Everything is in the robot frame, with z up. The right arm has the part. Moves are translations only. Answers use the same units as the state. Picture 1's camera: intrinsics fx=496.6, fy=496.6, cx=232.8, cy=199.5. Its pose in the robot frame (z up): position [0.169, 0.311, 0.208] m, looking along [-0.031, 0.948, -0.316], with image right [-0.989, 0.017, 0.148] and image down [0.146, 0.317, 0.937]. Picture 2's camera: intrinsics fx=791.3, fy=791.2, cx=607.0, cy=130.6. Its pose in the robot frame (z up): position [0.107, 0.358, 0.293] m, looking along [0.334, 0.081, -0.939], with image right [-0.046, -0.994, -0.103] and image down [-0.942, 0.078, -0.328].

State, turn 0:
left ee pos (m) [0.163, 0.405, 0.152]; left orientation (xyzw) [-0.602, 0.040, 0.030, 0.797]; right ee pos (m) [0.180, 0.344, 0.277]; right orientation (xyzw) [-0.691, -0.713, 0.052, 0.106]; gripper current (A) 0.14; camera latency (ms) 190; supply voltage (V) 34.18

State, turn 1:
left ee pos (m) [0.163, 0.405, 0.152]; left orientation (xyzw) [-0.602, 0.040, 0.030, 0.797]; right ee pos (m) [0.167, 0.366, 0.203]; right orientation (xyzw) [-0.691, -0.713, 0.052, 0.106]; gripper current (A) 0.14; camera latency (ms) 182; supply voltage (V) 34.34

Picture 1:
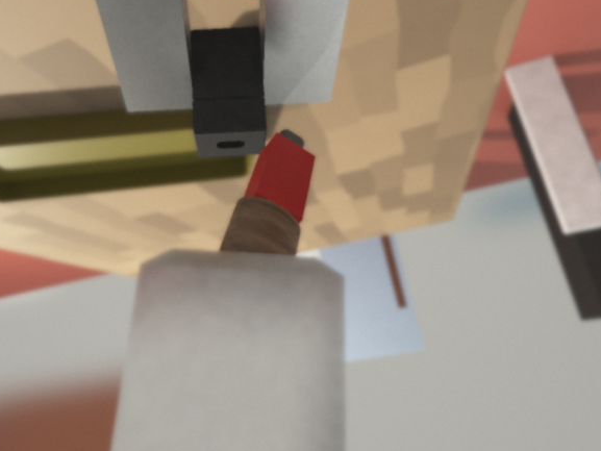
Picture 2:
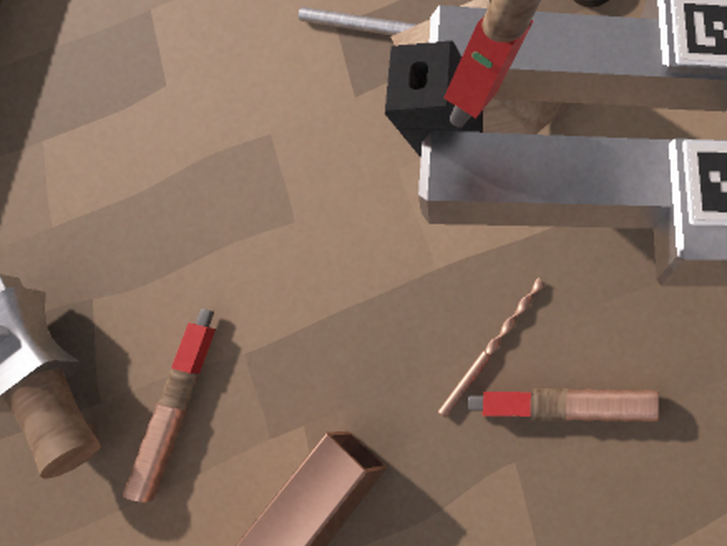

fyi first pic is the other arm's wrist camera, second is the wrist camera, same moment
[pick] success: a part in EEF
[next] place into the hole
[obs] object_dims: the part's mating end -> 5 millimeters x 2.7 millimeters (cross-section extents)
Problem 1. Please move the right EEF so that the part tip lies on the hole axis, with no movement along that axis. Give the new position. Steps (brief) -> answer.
Now at [0.167, 0.366, 0.203]
Move by [0.011, 0.009, -0.001]
x: 0.167 + 0.011 = 0.178
y: 0.366 + 0.009 = 0.375
z: 0.203 - 0.001 = 0.202
=> [0.178, 0.375, 0.202]

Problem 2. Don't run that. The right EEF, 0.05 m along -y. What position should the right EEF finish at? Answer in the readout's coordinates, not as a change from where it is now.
[0.167, 0.316, 0.203]

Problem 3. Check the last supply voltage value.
34.34 V
